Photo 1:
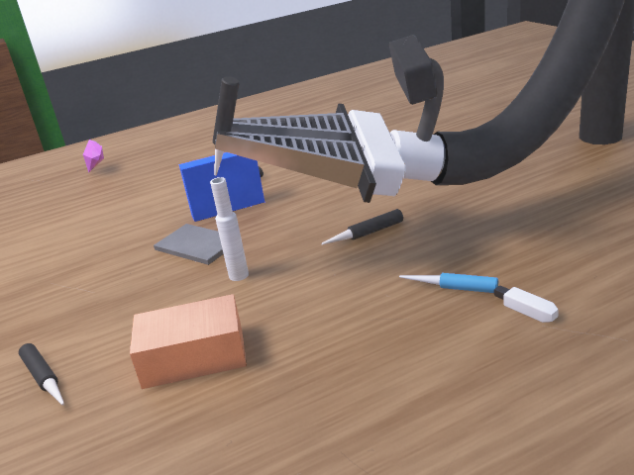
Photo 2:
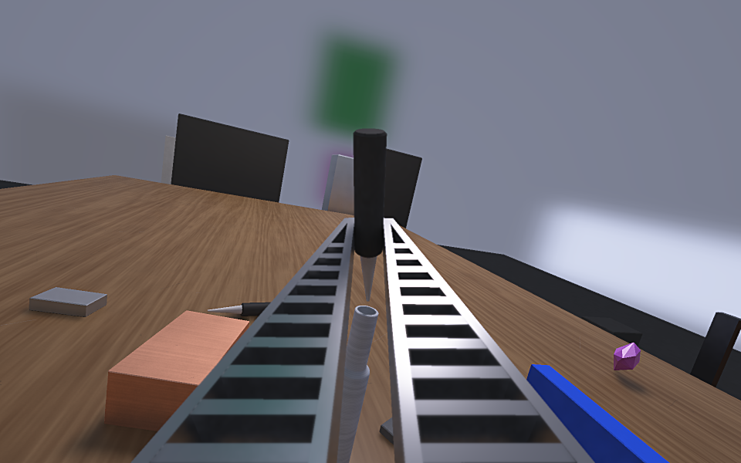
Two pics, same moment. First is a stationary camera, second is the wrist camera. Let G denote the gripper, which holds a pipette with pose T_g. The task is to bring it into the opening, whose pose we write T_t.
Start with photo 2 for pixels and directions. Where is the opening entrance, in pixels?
(366, 310)
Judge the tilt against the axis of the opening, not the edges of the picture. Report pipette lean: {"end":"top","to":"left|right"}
{"end":"top","to":"left"}
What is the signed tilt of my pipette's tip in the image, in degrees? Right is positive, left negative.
9°
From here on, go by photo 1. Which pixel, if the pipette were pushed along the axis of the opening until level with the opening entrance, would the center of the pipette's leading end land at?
(216, 180)
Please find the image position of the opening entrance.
(217, 180)
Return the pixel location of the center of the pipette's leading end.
(215, 175)
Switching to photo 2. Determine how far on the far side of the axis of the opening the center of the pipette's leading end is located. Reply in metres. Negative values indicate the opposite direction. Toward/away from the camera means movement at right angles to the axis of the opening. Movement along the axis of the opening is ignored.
+0.0008
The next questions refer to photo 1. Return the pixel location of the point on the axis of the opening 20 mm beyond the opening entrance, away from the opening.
(213, 159)
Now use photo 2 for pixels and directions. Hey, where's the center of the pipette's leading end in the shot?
(367, 300)
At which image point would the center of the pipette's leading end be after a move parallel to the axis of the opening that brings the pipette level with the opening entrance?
(365, 309)
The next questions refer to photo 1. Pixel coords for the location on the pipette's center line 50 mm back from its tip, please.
(223, 125)
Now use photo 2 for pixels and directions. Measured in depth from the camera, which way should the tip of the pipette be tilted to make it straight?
Toward the camera
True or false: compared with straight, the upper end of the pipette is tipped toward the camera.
True
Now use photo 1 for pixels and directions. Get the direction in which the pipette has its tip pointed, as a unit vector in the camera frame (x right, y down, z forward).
[-0.22, 0.78, 0.59]
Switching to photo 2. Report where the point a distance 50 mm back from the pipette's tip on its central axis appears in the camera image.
(368, 219)
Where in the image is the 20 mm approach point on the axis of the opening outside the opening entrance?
(374, 276)
